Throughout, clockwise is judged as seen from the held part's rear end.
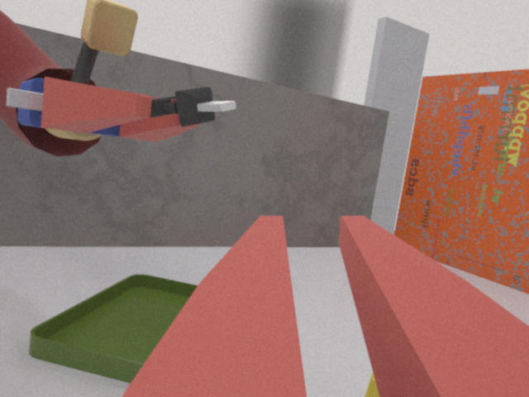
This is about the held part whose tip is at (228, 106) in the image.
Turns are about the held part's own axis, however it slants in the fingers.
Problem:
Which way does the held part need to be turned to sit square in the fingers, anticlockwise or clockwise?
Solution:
anticlockwise
